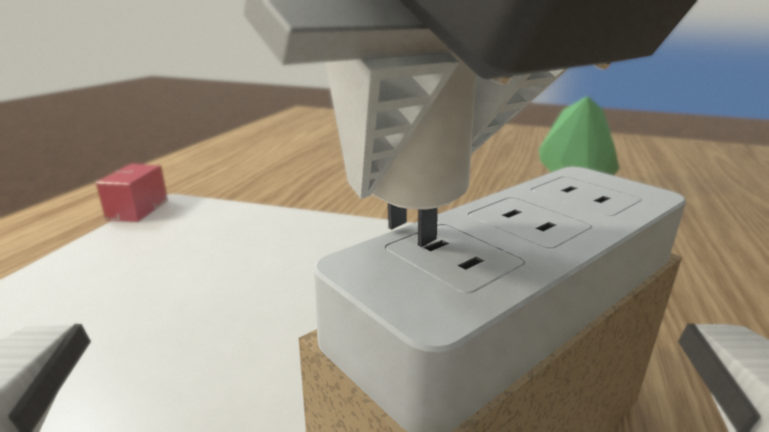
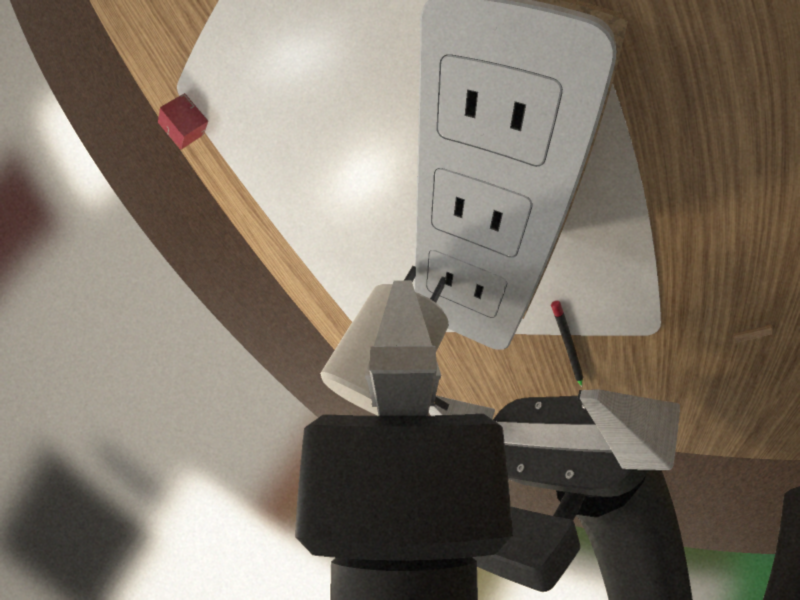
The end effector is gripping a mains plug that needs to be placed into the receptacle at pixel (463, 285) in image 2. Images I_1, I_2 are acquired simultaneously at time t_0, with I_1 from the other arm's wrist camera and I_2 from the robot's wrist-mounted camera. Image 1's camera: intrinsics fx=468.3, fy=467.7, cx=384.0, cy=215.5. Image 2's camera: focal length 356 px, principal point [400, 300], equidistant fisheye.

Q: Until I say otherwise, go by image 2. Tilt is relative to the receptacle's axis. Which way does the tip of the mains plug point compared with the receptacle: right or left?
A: Left
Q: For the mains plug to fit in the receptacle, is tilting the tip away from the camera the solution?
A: Yes
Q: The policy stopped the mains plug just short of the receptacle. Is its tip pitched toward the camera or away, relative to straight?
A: Its tip is pitched toward the camera.
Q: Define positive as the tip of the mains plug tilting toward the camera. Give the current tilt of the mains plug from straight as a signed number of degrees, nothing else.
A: 5
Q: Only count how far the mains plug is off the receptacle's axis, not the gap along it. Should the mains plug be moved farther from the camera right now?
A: No
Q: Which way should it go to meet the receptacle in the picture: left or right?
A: Right
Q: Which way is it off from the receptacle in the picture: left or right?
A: Left
